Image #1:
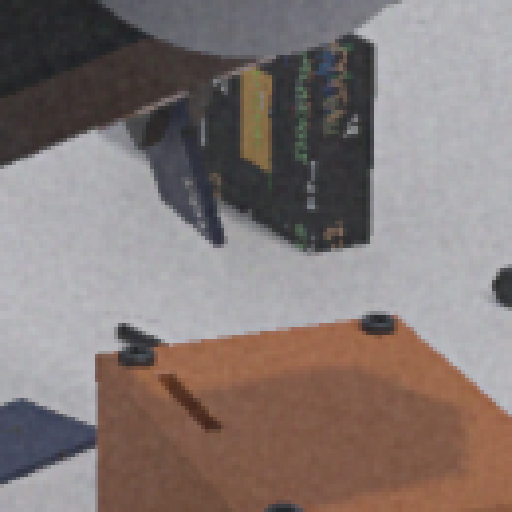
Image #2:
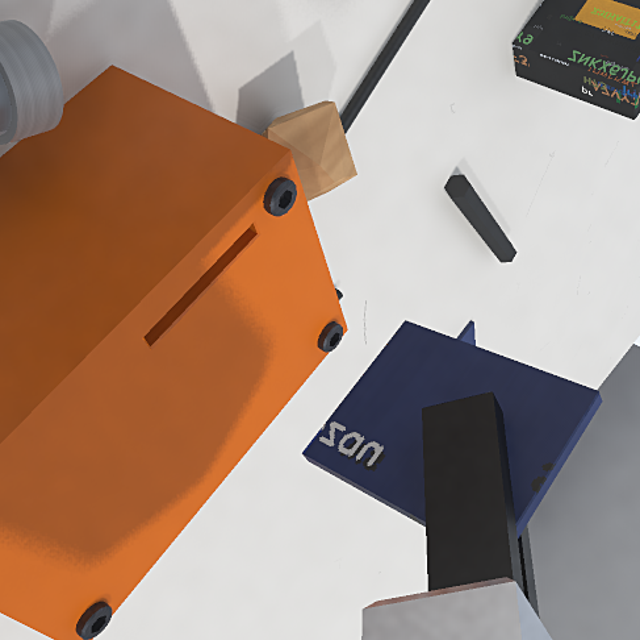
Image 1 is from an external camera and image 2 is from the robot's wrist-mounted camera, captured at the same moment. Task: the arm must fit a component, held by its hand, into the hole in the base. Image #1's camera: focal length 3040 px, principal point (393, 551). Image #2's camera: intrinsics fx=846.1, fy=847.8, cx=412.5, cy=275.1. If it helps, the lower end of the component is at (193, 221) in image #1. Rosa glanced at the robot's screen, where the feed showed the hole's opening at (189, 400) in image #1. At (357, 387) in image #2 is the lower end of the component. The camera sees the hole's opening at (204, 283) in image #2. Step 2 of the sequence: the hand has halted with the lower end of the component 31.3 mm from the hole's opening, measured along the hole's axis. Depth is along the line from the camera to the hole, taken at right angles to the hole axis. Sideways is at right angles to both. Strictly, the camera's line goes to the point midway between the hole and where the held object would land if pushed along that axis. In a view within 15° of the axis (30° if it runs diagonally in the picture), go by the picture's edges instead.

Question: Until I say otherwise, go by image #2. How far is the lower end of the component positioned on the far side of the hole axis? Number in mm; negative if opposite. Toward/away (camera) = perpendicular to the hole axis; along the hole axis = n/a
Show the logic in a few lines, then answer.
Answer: Image #2: leading end at (357, 387), hole at (204, 283)
Image #1: leading end at (193, 221), hole at (189, 400)
Let g be the gap along the axis, d the offset away from image #2's camera, and s the offset downward in image #2
s ≈ 1.6 mm
In image #2 it looks 25.2 mm out along the axis: 0.81 g + 0.58 d = 25.2
In image #1 it looks 0.7 mm across the axis (right is positive): 0.78 d + 0.63 s = 0.7
Solving: g = 31.4 mm, d = -0.4 mm
Answer: -0.4
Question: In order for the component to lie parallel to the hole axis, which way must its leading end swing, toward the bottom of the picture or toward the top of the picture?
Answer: up
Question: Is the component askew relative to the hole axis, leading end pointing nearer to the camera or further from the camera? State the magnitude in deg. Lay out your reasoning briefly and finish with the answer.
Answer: If it were straight, the component would be seen about 67° from end-on
It's seen about 51° from end-on
Its tail end leans 67 - 51 = 16° nearer to the camera, so its leading end points further from the camera
Answer: 16 degrees further
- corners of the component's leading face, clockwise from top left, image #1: (160, 199), (172, 194), (228, 243), (215, 249)
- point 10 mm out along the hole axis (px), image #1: (189, 343)
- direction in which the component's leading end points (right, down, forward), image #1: [0.23, 0.81, 0.53]
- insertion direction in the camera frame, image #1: [-0.03, 0.90, 0.44]
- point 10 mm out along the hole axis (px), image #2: (252, 311)
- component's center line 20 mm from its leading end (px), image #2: (470, 439)
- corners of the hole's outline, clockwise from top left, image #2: (254, 223), (259, 234), (151, 347), (144, 337)
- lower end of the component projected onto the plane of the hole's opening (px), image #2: (197, 291)
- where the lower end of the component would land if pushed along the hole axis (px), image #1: (193, 404)
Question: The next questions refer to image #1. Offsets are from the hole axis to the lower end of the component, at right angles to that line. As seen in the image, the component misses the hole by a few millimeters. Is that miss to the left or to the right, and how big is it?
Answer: To the right, 0.7 mm
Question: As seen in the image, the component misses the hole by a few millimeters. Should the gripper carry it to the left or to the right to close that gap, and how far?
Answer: To the left, 0.7 mm
